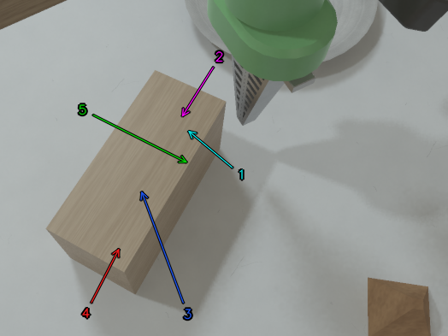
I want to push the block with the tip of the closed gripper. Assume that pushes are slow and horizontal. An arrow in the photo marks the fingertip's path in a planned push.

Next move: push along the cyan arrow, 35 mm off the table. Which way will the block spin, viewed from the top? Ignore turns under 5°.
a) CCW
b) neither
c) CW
a
